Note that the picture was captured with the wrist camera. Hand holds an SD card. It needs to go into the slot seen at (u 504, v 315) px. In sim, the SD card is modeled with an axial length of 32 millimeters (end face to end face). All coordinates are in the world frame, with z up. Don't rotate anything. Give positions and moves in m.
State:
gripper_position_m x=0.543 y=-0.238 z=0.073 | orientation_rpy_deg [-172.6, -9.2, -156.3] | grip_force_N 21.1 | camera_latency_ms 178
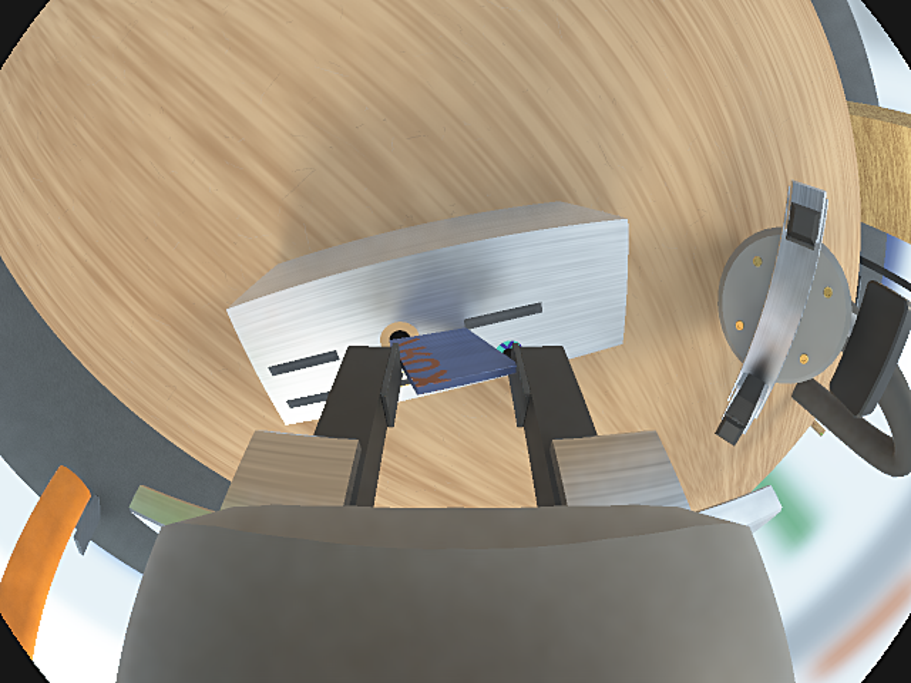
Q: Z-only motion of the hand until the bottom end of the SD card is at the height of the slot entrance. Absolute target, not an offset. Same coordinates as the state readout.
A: x=0.543 y=-0.238 z=0.070
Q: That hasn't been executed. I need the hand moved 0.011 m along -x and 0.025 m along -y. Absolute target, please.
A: x=0.532 y=-0.263 z=0.073
